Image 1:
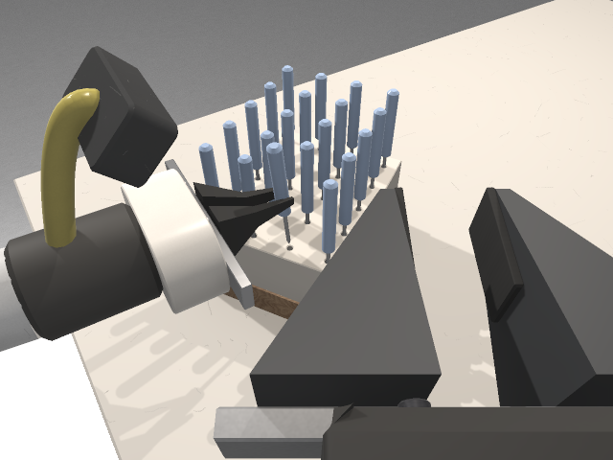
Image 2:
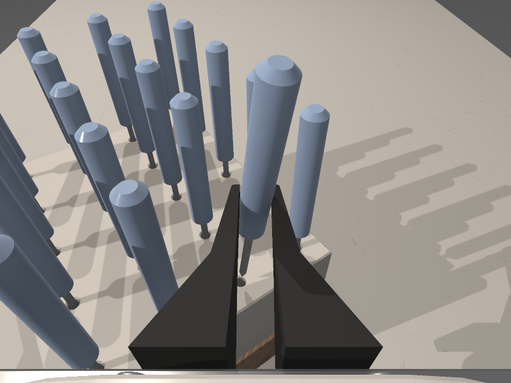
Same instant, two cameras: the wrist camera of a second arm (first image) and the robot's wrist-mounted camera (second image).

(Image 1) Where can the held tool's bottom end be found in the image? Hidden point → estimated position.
(289, 243)
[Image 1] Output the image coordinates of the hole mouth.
(289, 247)
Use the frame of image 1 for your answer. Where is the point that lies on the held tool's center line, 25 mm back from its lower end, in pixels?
(285, 221)
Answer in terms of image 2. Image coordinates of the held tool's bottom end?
(242, 276)
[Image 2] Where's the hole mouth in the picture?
(241, 281)
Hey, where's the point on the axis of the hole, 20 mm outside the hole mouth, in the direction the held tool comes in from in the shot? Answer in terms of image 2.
(239, 252)
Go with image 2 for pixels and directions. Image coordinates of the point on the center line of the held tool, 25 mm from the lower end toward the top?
(247, 244)
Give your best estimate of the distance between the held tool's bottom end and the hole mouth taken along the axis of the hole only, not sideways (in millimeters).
5
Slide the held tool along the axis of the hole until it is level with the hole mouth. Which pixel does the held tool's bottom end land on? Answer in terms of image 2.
(242, 282)
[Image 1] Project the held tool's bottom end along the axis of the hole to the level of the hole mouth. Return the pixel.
(289, 248)
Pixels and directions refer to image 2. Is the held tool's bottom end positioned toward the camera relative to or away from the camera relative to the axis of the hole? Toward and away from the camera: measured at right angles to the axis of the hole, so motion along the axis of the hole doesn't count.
toward
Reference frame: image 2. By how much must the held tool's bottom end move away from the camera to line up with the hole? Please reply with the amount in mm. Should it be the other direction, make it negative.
1
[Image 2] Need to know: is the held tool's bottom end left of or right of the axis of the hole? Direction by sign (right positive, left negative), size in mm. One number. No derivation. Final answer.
1
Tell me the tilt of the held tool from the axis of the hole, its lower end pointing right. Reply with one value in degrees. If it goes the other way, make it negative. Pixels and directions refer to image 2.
-6
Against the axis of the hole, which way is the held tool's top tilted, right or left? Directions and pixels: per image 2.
right
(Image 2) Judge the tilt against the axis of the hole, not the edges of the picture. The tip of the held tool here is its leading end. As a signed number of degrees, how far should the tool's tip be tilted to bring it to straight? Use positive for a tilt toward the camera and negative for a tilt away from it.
+7°
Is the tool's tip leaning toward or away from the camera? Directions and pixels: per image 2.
It's leaning away from the camera.
